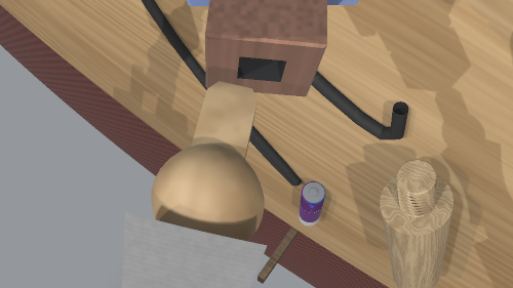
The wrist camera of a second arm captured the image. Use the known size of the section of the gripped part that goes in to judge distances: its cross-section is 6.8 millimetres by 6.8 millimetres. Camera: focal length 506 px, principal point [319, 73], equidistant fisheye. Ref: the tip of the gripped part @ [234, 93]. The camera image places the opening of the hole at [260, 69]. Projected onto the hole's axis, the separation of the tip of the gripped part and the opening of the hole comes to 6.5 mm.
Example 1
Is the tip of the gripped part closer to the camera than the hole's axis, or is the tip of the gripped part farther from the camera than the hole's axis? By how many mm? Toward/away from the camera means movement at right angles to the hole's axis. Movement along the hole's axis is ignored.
closer, 4.8 mm
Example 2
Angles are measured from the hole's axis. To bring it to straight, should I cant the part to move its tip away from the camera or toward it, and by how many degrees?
Tip toward the camera, 5°
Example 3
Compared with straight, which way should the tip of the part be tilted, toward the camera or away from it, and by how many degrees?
Toward the camera, 5°
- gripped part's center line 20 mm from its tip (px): [200, 231]
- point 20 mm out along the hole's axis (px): [254, 198]
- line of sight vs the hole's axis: 62°
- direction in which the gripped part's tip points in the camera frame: [0.14, -0.82, 0.55]
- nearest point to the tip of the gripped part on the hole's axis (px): [258, 108]
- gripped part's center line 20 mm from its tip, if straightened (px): [225, 237]
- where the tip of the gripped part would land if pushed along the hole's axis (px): [238, 52]
